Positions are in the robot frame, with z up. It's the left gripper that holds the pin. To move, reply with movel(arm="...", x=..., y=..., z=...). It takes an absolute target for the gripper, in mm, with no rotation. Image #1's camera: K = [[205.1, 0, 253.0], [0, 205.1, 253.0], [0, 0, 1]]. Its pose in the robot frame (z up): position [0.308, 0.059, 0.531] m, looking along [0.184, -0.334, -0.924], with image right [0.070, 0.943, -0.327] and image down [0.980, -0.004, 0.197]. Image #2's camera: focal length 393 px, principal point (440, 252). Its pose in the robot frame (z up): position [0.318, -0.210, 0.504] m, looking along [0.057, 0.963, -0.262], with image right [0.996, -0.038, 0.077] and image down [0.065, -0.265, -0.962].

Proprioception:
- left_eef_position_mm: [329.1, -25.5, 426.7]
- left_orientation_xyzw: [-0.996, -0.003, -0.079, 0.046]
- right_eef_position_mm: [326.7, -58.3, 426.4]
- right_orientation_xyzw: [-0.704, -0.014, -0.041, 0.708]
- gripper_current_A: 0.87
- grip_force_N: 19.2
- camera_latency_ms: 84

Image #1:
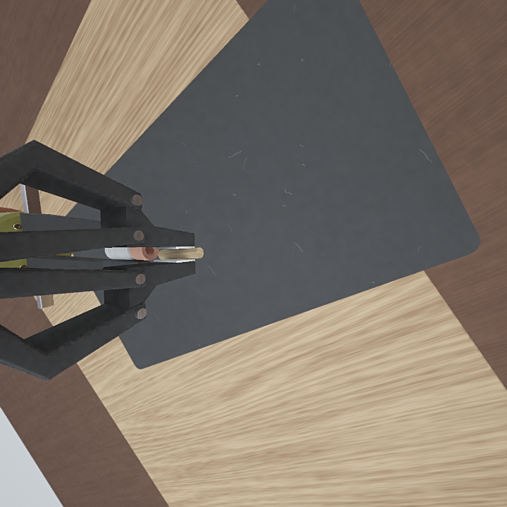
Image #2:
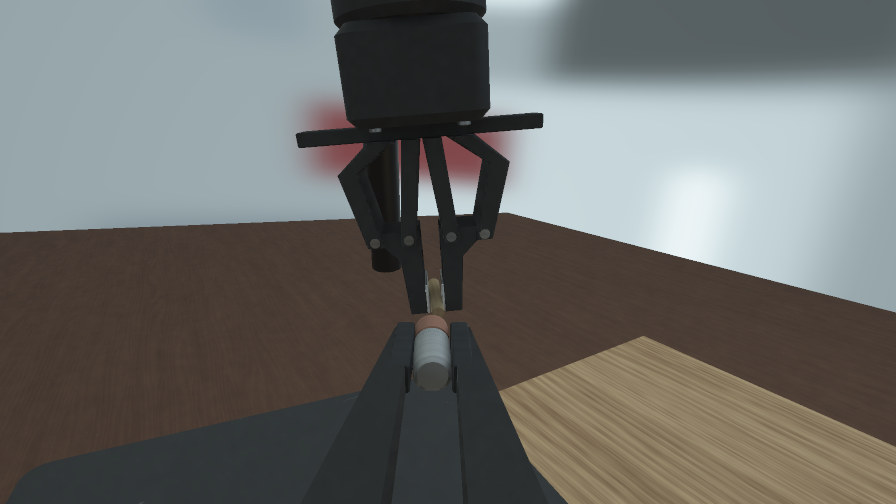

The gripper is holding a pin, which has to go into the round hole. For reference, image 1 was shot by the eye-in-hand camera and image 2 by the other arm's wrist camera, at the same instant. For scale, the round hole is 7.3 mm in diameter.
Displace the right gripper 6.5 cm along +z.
movel(arm="right", x=326.7, y=-58.3, z=491.4)

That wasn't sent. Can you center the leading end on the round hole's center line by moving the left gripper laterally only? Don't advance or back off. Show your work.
Now at [329.1, -25.5, 426.7]
Move by [-3.0, 0.0, -2.8]
x: 329.1 - 3.0 = 326.1
y: -25.5 + 0.0 = -25.5
z: 426.7 - 2.8 = 423.9
Final answer: movel(arm="left", x=326.1, y=-25.5, z=423.9)

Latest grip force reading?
19.2 N
